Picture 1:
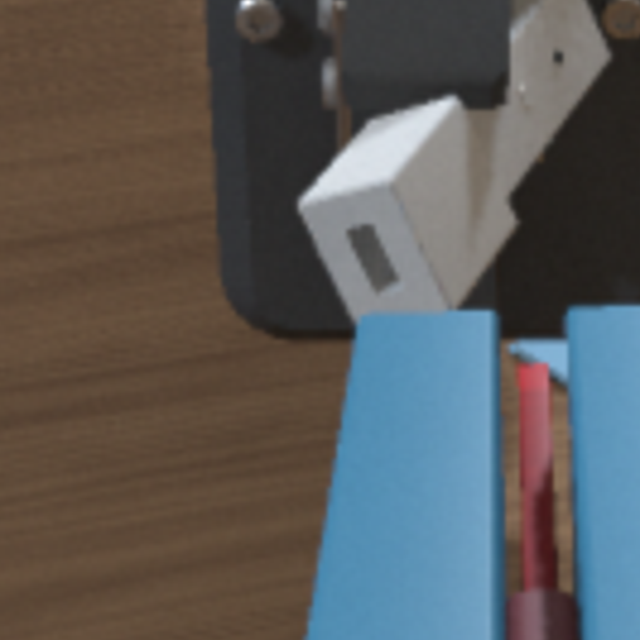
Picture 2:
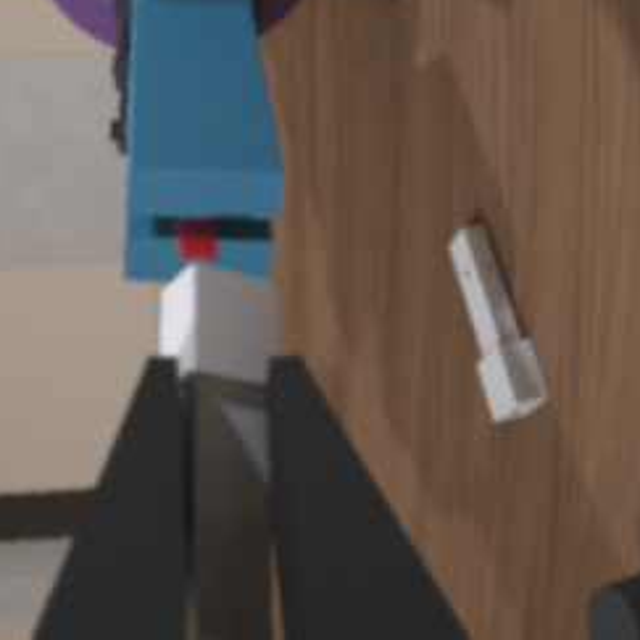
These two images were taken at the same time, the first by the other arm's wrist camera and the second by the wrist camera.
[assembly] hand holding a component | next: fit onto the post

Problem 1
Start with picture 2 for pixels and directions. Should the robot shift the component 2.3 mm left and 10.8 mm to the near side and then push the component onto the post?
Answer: No. That move goes the wrong way. Tilt the component's rear end 4° right and 20° to the near side, pivoting on its leading end. Turn it 23° counterclockwise, as seen from its rear end. Shift the component 2.3 mm left and 10.8 mm to the far side. Then push it straight on.
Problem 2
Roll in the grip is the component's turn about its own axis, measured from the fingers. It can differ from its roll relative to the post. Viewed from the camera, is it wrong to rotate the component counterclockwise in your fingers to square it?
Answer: No
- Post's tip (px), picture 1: (534, 394)
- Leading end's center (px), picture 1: (374, 260)
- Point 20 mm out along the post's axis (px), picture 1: (529, 241)
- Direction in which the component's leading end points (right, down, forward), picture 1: [-0.36, 0.41, -0.84]
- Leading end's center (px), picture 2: (219, 287)
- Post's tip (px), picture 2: (198, 256)
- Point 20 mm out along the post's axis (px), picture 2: (205, 357)
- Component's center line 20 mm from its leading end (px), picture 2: (221, 447)
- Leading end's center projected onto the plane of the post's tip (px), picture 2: (210, 193)
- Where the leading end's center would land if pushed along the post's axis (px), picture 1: (362, 409)
